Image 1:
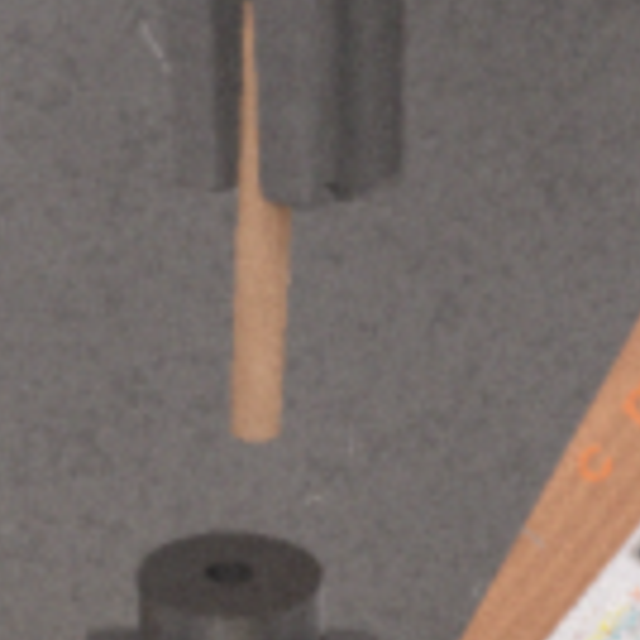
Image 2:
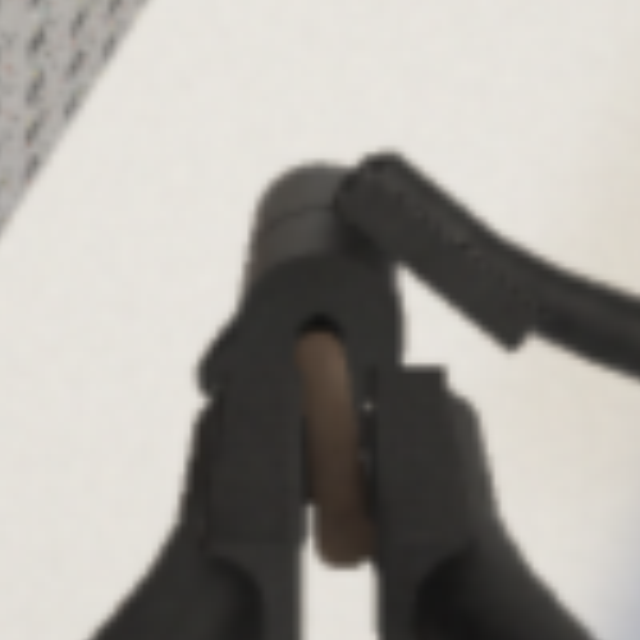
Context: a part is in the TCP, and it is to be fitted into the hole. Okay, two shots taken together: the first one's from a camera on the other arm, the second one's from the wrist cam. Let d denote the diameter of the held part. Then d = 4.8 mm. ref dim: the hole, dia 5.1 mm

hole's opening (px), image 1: (229, 572)
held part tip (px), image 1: (254, 430)
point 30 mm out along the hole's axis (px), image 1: (228, 275)
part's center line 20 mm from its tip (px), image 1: (264, 224)
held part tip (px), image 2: (318, 355)
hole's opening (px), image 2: (320, 336)
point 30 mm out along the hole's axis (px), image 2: (318, 453)
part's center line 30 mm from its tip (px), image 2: (338, 491)
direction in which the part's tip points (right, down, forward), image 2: [-0.04, -0.21, 0.98]
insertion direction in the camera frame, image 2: [0.01, -0.22, 0.98]
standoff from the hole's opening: 14.3 mm
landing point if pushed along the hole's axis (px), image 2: (319, 308)
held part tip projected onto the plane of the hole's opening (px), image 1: (254, 562)
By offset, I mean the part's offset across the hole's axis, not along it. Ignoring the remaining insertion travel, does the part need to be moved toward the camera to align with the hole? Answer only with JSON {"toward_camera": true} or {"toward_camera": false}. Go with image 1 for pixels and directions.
{"toward_camera": true}
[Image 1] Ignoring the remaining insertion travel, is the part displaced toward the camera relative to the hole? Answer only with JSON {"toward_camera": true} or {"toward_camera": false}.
{"toward_camera": false}
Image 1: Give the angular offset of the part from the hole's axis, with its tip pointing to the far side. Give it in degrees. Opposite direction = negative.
2
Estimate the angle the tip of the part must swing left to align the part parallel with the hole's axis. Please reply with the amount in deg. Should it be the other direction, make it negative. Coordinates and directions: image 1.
-2
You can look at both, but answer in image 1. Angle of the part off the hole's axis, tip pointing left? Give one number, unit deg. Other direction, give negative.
2
